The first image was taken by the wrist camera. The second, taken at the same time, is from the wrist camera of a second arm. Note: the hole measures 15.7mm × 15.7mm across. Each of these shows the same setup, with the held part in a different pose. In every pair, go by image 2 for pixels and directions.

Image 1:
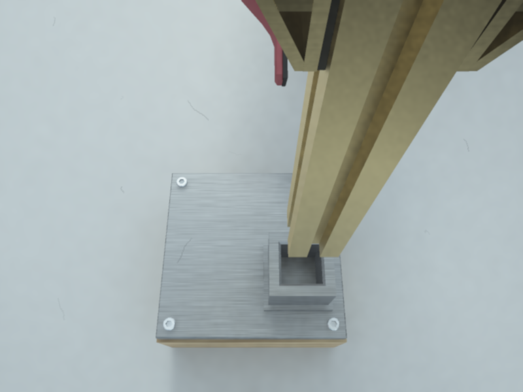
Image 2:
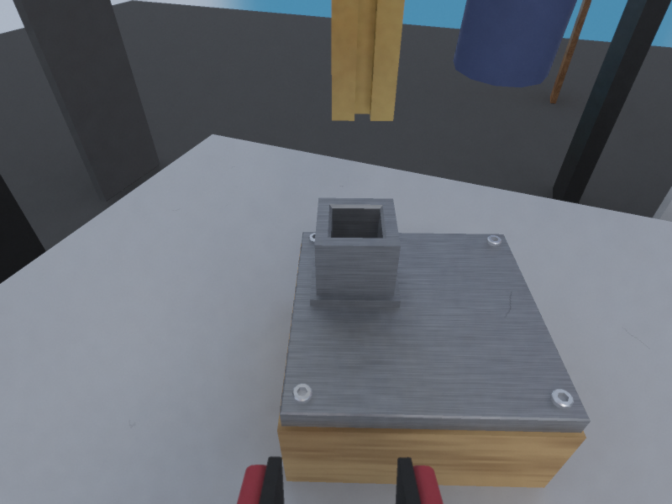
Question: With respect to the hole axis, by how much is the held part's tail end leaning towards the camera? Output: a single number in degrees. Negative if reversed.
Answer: 0

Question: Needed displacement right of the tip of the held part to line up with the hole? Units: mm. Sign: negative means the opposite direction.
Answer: 0

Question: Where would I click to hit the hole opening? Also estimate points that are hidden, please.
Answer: [356, 220]

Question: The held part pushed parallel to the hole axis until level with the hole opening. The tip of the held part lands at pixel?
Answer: [356, 220]

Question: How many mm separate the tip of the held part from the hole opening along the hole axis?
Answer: 36 mm

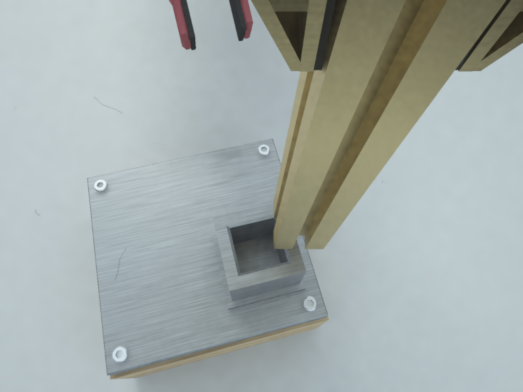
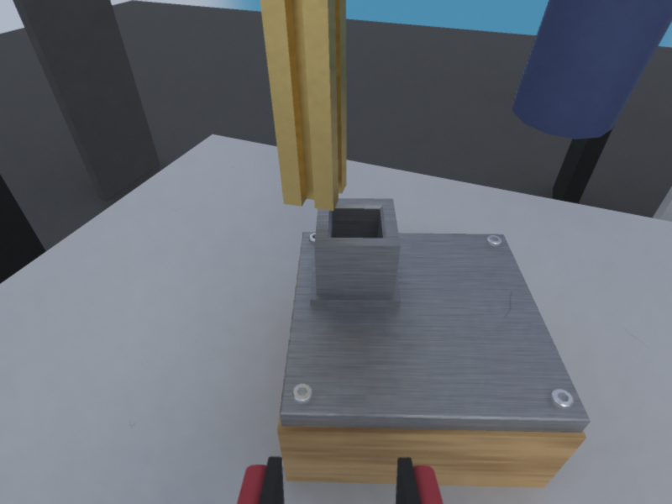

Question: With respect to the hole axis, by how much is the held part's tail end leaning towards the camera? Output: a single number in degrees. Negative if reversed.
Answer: -2

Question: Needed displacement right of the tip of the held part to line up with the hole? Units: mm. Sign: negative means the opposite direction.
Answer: 12

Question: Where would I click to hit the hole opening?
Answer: [356, 220]

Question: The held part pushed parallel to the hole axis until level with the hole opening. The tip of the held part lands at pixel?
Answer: [317, 219]

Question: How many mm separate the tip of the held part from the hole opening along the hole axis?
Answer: 10 mm

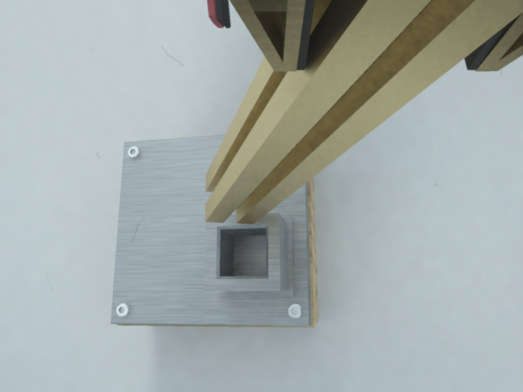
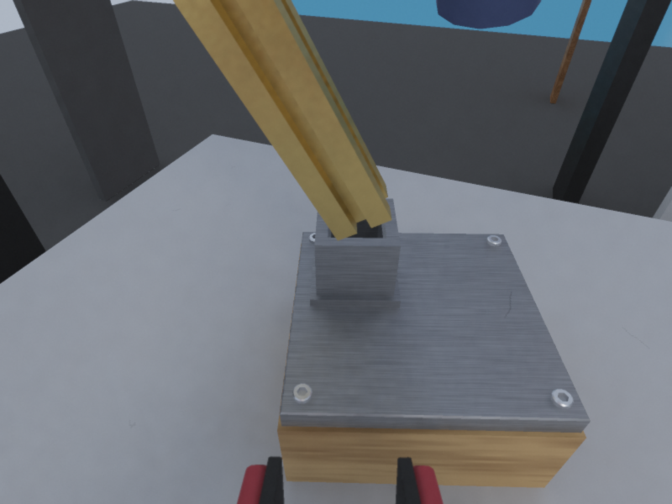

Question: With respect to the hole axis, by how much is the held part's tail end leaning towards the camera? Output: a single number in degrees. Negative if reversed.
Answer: 6

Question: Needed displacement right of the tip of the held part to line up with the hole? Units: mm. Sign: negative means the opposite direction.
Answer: -2

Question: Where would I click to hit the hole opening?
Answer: [356, 220]

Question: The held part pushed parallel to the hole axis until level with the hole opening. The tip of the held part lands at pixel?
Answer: [360, 251]

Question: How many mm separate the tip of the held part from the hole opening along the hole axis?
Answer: 14 mm

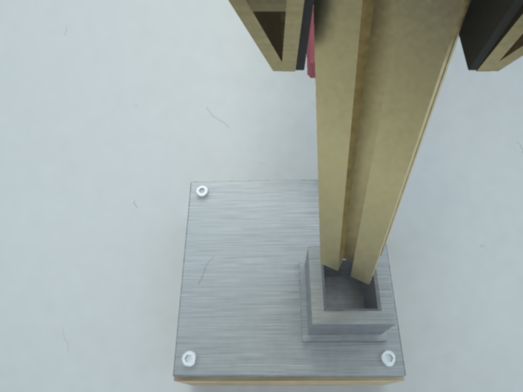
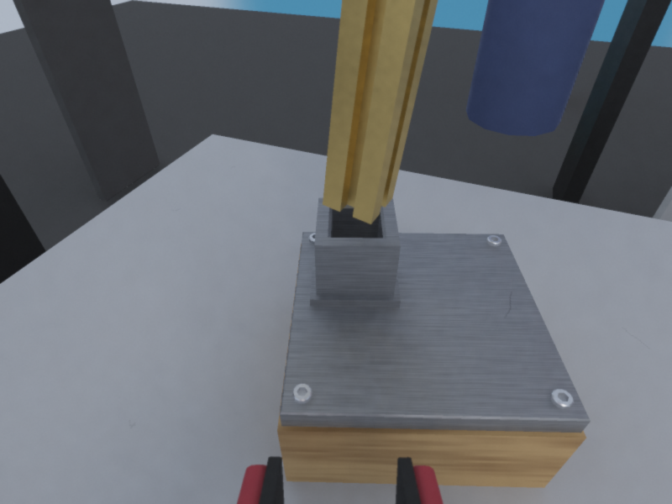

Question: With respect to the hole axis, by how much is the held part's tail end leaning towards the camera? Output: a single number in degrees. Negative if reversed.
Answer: 1

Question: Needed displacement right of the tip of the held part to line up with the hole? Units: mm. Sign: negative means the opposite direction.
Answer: 0

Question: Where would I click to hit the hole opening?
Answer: [356, 220]

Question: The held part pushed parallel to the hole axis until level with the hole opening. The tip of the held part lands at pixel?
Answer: [356, 232]

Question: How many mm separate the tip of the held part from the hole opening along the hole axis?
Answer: 11 mm

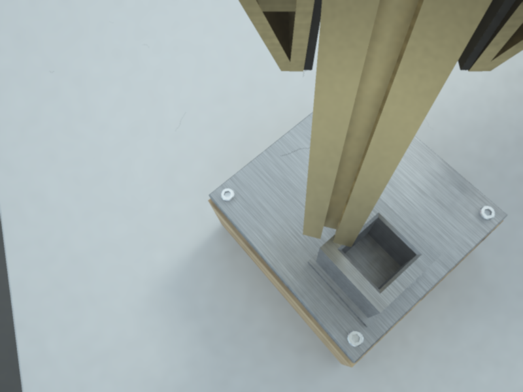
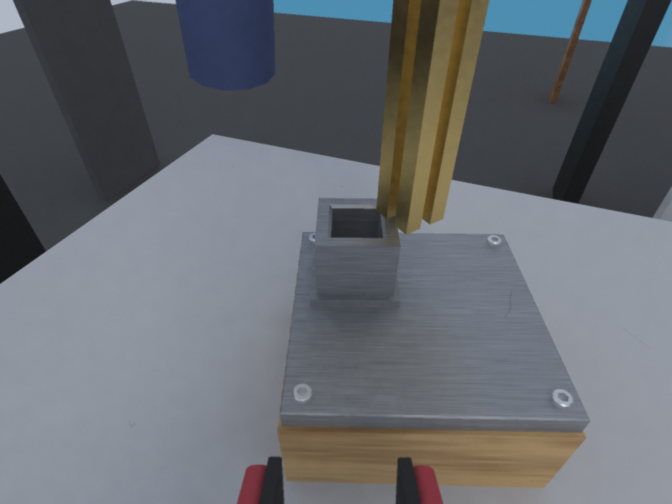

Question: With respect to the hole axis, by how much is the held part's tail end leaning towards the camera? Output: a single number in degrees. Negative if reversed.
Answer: 0

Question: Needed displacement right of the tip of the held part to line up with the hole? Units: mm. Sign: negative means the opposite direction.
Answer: -16

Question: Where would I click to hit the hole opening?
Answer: [356, 220]

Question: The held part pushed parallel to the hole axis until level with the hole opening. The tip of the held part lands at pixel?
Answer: [409, 215]

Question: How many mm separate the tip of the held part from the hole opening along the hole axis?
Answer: 0 mm

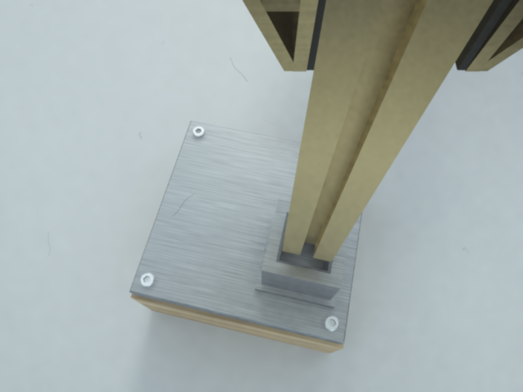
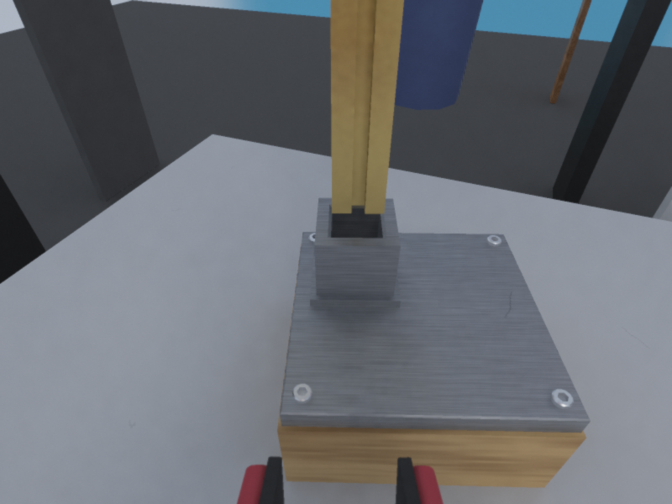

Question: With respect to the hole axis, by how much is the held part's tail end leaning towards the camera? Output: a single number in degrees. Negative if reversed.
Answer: 0

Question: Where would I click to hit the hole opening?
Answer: [356, 220]

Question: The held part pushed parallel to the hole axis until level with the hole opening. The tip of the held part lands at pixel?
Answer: [356, 220]

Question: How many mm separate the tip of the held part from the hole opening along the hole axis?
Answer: 8 mm
